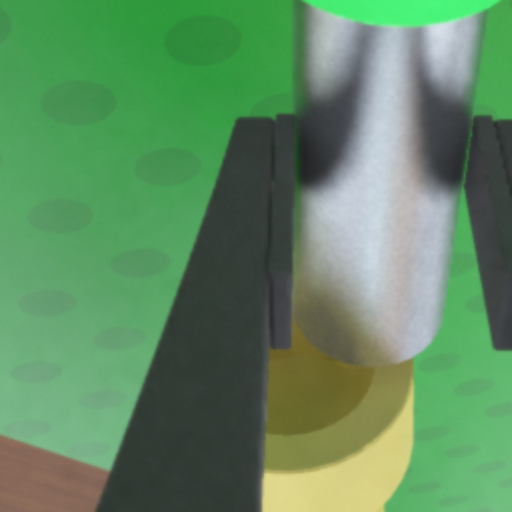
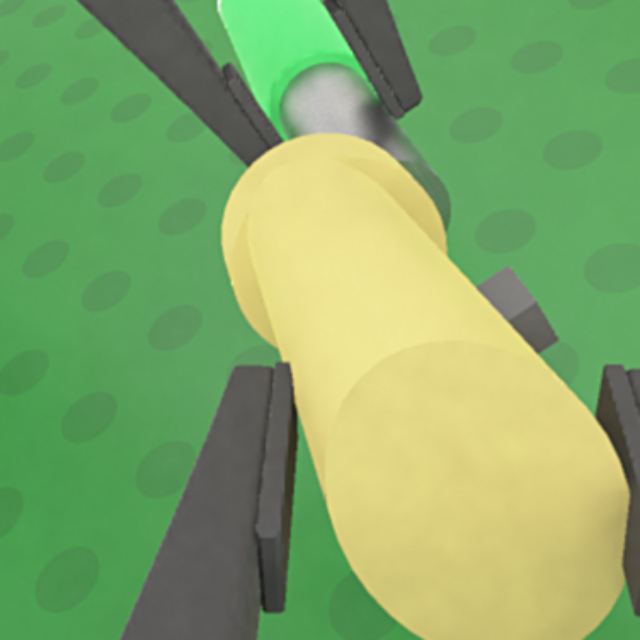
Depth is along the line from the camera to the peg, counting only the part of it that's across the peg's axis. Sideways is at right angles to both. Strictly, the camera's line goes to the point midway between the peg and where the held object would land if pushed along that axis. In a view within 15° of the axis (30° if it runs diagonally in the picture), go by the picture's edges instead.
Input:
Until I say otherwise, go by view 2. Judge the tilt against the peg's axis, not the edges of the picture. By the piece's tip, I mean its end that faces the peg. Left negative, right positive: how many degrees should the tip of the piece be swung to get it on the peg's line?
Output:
3°
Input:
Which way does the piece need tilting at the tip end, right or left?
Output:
Right
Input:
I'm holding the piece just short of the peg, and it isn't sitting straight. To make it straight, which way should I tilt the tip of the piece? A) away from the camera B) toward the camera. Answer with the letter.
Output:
B
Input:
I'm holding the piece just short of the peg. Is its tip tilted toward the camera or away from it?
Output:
Away from the camera.
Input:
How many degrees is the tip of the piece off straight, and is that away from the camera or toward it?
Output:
6°, away from the camera
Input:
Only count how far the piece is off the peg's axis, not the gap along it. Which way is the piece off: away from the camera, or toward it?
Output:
toward
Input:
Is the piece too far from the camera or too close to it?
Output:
Too close to the camera, by 6 mm.
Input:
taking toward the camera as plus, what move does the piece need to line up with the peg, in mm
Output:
-6 mm
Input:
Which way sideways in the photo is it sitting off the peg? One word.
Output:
left
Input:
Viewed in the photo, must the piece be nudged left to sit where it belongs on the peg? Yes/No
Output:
No
